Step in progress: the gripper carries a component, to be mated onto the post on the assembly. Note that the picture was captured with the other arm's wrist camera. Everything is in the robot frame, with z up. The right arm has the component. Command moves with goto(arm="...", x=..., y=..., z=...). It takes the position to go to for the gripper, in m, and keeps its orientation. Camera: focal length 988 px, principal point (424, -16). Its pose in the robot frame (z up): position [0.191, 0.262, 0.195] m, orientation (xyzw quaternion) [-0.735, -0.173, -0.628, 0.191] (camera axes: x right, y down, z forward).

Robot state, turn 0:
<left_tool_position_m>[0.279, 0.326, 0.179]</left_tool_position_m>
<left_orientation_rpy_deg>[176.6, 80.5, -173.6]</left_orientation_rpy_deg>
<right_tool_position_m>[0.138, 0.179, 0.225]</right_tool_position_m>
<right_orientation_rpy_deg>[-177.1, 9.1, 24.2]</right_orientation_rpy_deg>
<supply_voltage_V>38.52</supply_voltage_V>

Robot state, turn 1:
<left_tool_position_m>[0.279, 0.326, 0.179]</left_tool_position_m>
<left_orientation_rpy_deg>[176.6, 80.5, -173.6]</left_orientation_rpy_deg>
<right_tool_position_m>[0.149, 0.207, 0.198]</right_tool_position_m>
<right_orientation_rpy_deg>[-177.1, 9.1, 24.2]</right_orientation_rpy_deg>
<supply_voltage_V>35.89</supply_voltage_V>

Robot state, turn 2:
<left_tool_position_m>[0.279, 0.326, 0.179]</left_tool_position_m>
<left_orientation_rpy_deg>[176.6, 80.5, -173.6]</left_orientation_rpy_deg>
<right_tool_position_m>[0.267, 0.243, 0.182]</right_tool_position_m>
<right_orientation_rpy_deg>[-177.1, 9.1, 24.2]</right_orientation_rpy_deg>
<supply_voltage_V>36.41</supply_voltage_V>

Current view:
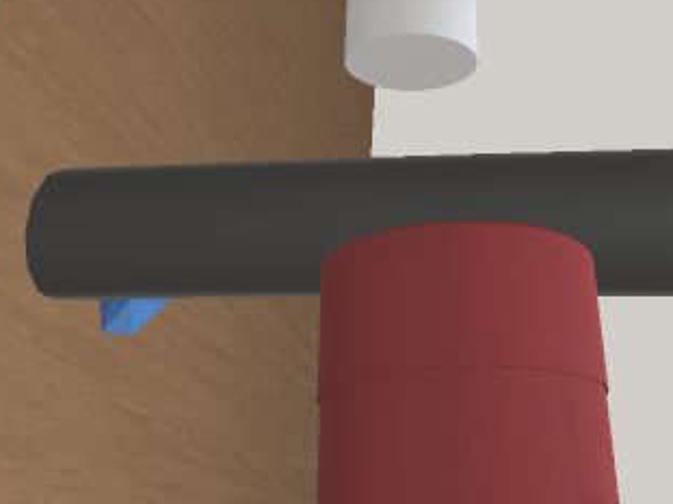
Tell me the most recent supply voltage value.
36.41 V

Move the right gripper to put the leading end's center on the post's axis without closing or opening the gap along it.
goto(arm="right", x=0.266, y=0.243, z=0.178)
